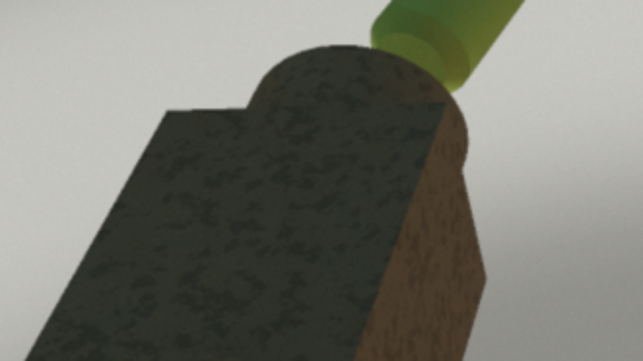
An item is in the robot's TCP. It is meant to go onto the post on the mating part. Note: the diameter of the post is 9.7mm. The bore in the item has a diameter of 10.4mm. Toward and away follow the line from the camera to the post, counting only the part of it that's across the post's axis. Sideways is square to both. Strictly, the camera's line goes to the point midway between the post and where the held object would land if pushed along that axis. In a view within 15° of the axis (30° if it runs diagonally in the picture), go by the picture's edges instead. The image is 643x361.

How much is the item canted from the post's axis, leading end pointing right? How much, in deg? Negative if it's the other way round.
-11
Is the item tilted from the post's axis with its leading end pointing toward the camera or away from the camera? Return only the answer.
away
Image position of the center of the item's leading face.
(360, 128)
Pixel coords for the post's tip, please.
(411, 63)
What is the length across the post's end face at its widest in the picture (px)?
77 px
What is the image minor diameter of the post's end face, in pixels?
50 px
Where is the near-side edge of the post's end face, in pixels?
(427, 42)
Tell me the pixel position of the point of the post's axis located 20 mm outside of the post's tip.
(286, 224)
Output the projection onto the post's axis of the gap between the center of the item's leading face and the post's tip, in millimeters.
8.7 mm
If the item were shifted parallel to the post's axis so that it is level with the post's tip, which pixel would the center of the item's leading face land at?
(412, 62)
